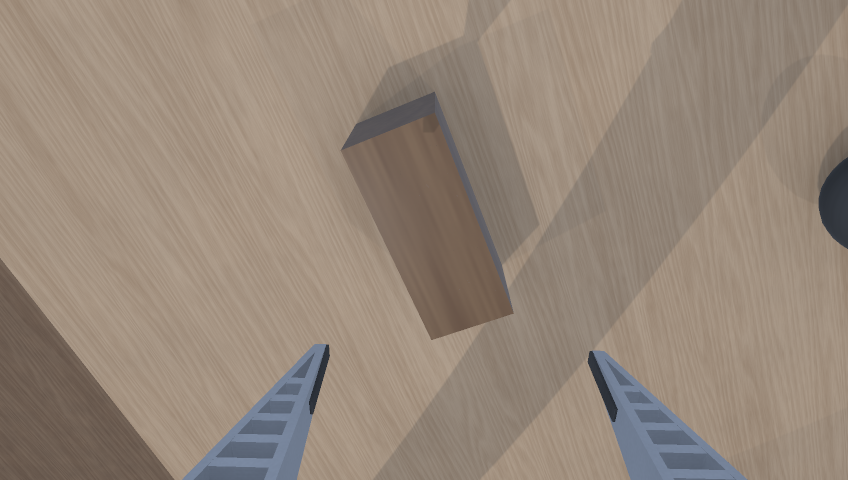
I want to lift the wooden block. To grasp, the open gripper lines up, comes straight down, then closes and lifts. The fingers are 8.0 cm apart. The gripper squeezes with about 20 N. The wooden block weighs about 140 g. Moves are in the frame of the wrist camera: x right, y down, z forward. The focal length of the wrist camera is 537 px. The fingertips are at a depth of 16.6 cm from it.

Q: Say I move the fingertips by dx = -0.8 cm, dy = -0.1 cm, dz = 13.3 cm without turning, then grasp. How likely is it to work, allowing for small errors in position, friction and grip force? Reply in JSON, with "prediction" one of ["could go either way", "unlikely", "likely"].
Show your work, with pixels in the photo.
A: Open fingertips: [356, 298] and [500, 302]
Their height above the table: 1.8 cm
Way in: clear.
The fingers overlap it by 3.3 cm from their tips.
They meet a corner or a slope.
That's too steep for friction to hold.
Answer: {"prediction": "unlikely"}

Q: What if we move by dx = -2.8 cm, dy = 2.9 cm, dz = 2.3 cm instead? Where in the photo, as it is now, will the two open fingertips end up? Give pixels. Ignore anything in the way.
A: [262, 419] and [489, 424]

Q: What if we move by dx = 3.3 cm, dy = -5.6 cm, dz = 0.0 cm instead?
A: [435, 167] and [694, 173]

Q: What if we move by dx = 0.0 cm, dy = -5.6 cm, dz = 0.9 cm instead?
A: [334, 172] and [580, 177]

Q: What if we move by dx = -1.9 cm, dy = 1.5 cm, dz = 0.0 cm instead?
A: [268, 399] and [526, 405]
